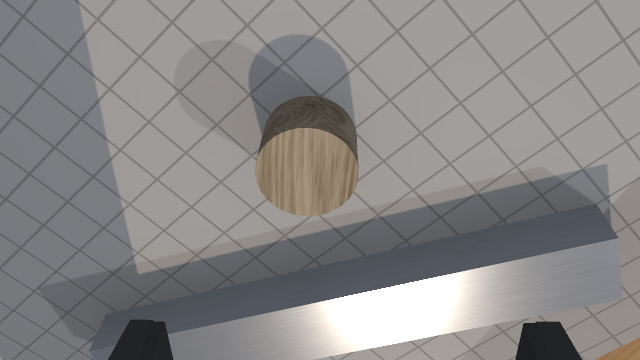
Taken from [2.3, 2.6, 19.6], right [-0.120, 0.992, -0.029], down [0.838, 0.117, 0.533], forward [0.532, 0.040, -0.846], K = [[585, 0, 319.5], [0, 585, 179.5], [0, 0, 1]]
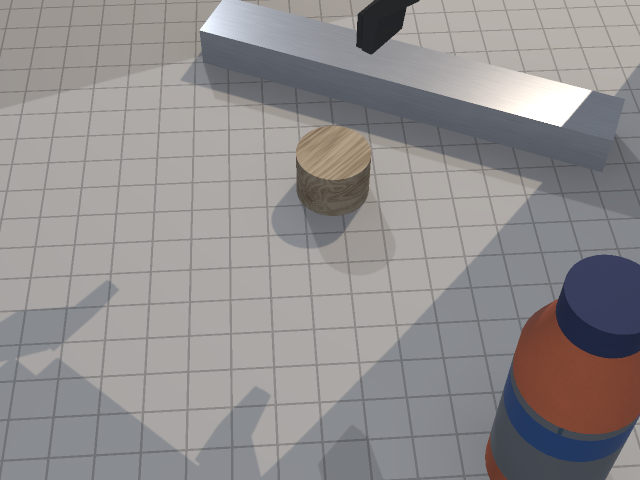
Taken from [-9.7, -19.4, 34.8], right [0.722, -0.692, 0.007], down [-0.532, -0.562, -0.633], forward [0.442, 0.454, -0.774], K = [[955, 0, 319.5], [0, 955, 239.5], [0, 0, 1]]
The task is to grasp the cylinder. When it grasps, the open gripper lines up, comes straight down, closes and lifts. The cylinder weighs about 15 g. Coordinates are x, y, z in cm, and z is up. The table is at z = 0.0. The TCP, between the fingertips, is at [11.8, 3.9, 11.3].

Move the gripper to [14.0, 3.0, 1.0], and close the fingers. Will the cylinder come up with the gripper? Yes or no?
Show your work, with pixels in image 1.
Open fingertips: [213, 177] and [402, 176]
Their height above the table: 1.0 cm
Way in: clear.
The fingers overlap it by 1.6 cm from their tips.
Width at the pads: 3.5 cm
Once gripped, the pads press on it head-on.
Weight: about 15 g
Center of mass: [308, 155], 1.0 cm horizontally from the middle of where it's gripped
The pads can hold that.
Answer: Yes

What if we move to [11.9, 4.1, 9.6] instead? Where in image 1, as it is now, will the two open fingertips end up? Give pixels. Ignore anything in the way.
[197, 302] and [501, 303]

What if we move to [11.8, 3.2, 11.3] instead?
[140, 351] and [481, 353]

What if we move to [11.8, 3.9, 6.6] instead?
[214, 221] and [471, 221]

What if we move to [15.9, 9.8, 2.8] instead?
[387, 269] and [579, 269]

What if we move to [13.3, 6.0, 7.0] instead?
[280, 281] and [531, 281]
